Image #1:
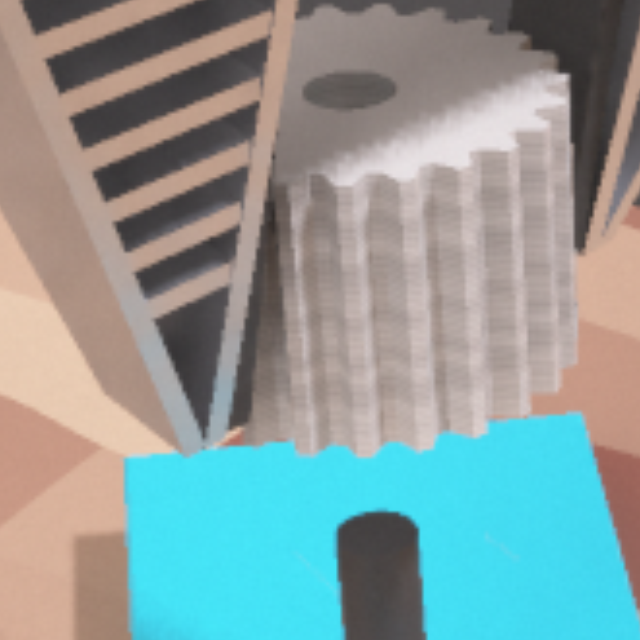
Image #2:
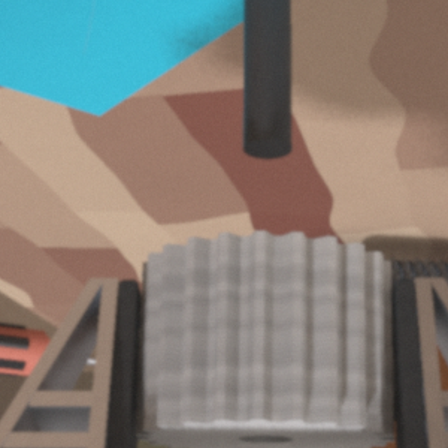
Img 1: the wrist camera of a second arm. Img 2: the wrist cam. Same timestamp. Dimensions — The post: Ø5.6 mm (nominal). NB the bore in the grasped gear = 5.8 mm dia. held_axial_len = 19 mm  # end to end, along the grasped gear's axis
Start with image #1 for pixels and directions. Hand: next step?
It's lined up and straight, so push it straight on.
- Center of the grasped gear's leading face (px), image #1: [368, 350]
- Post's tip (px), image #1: [376, 533]
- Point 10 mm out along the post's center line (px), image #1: [366, 405]
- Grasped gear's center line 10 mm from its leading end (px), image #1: [358, 213]
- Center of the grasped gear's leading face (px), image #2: [267, 270]
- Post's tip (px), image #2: [267, 149]
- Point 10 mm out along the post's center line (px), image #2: [267, 233]
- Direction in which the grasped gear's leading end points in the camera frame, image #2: [0.01, -0.97, 0.25]
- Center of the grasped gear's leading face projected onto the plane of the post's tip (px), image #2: [267, 147]
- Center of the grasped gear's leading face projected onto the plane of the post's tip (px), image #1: [382, 536]
